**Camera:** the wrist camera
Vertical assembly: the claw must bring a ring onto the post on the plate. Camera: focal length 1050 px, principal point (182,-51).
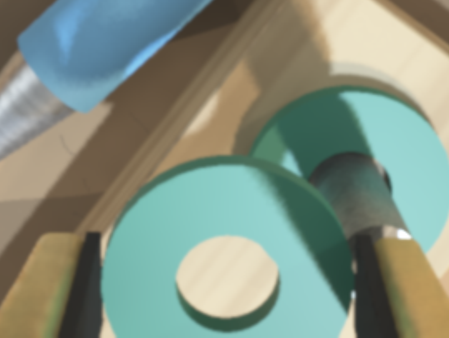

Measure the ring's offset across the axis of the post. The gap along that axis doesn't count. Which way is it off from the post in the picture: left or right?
Left

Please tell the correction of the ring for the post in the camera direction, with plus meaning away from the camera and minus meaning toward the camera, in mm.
+5.8 mm

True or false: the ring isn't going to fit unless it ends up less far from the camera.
False

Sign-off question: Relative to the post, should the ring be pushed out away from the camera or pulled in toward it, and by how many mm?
Out away from the camera, 5.8 mm
